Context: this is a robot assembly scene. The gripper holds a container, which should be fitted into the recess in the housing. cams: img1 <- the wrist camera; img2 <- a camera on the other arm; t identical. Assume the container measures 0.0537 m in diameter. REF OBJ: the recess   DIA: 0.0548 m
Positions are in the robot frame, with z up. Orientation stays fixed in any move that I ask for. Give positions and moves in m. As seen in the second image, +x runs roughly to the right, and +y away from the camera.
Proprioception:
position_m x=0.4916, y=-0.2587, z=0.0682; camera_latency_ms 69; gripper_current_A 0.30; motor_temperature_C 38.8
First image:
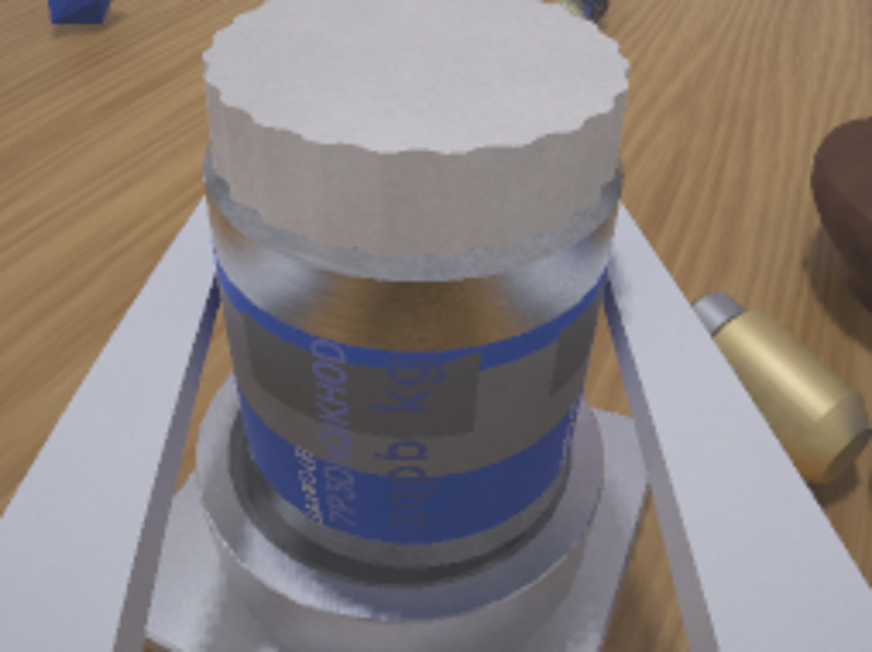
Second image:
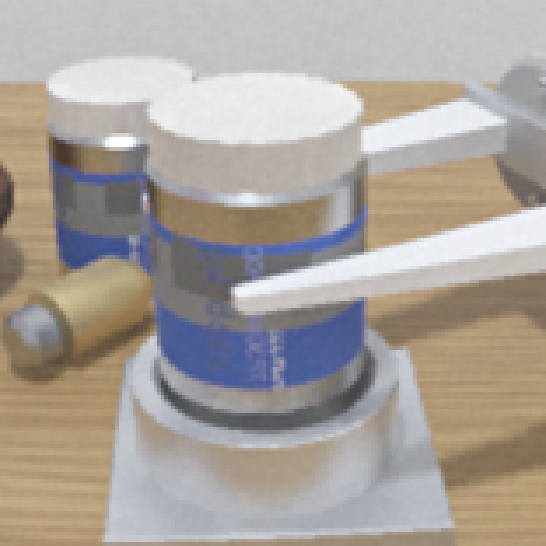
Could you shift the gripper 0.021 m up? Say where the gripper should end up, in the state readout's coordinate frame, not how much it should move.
x=0.4916, y=-0.2587, z=0.0892
